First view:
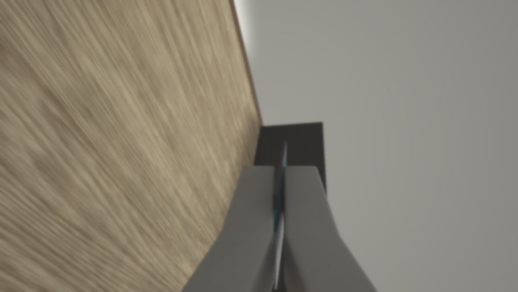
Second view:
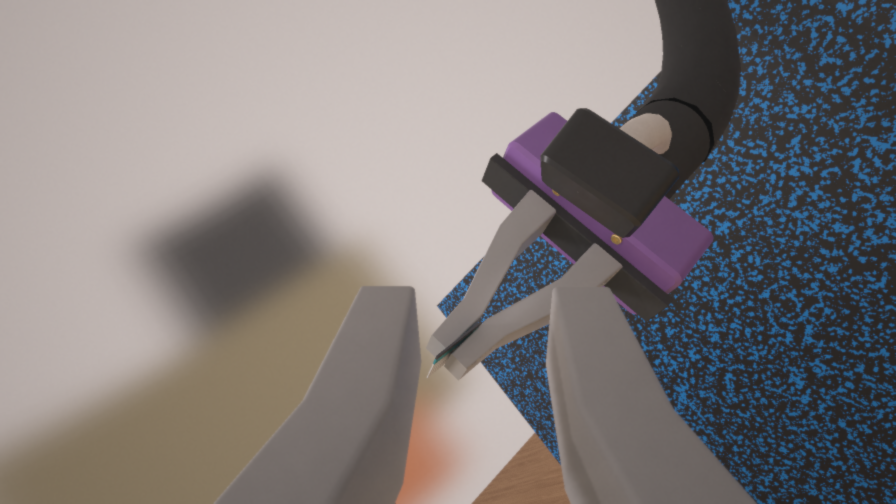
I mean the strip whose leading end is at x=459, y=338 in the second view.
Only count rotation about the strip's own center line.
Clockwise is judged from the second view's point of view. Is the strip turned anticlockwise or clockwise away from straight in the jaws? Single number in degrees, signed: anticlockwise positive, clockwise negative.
-6
